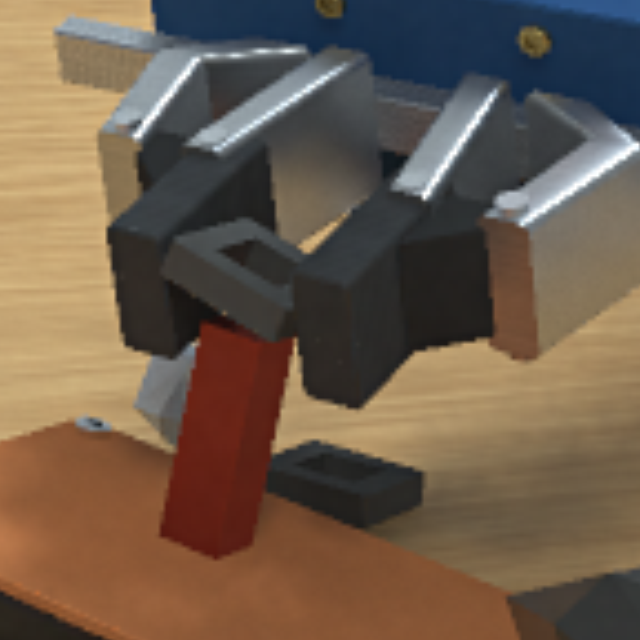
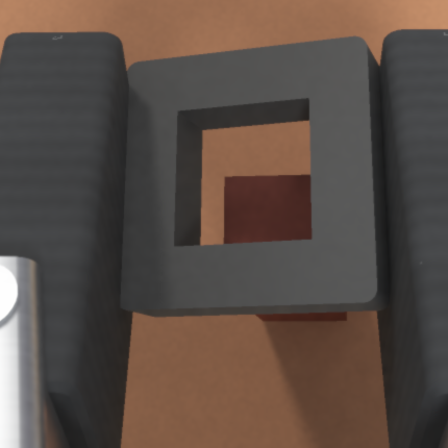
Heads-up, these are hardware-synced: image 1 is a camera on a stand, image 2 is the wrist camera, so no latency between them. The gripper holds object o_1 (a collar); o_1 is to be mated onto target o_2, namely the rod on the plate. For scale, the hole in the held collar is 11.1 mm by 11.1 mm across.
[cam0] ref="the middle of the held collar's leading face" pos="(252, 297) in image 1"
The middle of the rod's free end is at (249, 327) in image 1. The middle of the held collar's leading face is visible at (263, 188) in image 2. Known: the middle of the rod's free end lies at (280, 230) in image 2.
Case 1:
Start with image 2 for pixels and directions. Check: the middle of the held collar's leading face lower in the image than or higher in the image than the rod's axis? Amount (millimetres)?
2.7 mm higher
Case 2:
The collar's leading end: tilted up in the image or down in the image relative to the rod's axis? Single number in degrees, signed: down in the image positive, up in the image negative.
+1
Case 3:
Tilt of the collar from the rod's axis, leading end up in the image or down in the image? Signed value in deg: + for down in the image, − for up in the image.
+1
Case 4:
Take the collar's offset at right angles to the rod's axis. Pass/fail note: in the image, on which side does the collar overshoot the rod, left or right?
Left
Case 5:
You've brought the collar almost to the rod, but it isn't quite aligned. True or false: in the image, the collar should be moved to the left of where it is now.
False
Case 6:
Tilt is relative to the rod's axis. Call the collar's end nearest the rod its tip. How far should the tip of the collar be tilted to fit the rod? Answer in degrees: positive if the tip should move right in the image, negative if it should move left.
-11°
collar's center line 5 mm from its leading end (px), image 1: (264, 267)
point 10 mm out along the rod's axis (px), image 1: (263, 262)
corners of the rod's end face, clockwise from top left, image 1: (202, 321), (238, 311), (297, 333), (260, 343)
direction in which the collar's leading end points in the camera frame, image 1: [-0.25, 0.87, 0.41]
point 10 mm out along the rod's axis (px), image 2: (269, 209)
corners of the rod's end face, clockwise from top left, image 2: (224, 176), (335, 173), (338, 288), (223, 289)
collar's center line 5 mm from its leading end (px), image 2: (245, 174)
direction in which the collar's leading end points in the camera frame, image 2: [0.32, 0.32, 0.89]
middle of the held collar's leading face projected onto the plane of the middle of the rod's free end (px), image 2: (269, 201)
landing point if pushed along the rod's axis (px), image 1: (245, 331)
